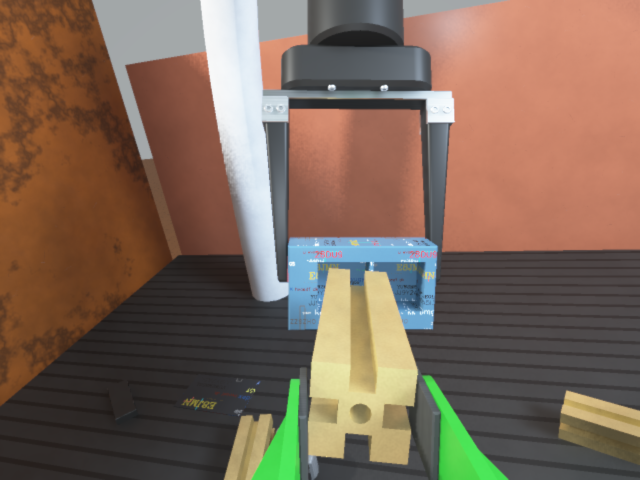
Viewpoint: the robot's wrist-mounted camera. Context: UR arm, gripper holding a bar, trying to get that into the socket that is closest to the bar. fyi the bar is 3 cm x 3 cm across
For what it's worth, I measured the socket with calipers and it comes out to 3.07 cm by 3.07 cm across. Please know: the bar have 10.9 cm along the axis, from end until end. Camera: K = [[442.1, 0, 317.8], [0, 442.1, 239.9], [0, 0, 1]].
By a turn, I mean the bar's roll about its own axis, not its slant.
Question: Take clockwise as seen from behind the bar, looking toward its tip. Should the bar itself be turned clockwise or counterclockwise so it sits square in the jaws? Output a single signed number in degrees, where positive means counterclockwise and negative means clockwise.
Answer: 5

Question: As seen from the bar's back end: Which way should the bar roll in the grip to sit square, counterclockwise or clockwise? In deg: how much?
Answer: 5° counterclockwise

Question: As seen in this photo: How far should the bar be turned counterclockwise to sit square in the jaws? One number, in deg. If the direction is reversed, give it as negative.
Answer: 5
